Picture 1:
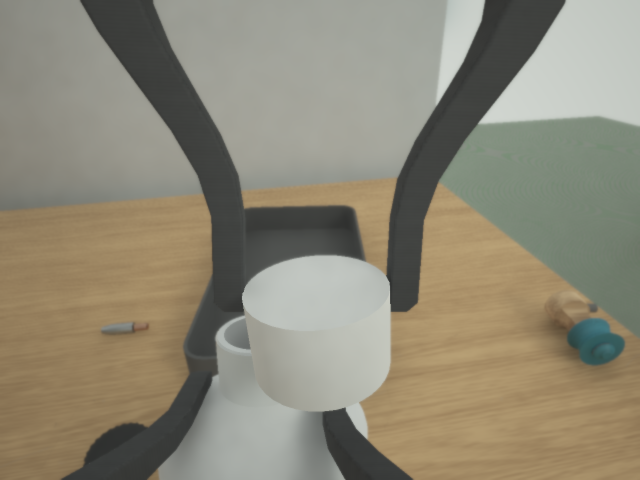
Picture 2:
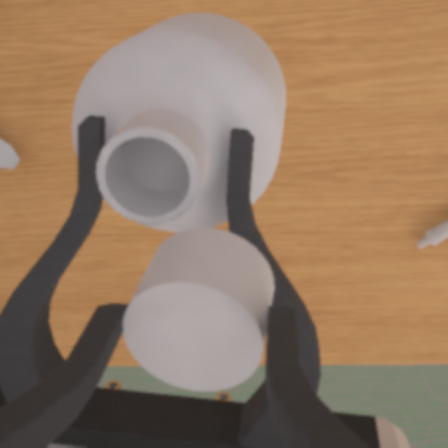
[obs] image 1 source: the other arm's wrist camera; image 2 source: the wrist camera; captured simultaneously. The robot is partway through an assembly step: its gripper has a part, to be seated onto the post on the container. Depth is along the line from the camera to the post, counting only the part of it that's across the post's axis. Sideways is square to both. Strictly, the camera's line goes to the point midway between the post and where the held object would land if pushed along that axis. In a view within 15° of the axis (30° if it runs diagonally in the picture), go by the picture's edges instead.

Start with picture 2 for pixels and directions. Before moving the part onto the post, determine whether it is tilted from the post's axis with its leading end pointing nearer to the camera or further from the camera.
nearer

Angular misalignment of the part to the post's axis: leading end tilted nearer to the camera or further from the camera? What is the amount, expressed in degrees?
nearer, 9.0°

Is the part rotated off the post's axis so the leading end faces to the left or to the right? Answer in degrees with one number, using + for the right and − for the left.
+0.6

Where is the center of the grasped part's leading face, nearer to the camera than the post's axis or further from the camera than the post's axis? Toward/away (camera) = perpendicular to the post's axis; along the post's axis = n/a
further

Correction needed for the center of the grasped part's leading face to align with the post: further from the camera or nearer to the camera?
nearer

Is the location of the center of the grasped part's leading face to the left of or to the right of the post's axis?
right

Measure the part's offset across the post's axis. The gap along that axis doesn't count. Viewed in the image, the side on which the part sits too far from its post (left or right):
Right
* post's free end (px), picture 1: (260, 330)
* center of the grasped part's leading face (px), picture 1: (322, 359)
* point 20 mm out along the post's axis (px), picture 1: (257, 256)
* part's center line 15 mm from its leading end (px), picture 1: (316, 296)
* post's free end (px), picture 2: (147, 177)
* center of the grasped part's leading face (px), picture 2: (212, 279)
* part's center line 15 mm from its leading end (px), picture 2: (194, 331)
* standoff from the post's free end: 4.3 mm
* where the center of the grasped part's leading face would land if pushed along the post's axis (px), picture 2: (215, 268)
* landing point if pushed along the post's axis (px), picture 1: (322, 378)

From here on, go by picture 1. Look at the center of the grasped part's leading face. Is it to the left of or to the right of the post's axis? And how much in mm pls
right, 13.6 mm

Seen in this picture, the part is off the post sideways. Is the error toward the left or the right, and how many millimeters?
Toward the right, 13.6 mm
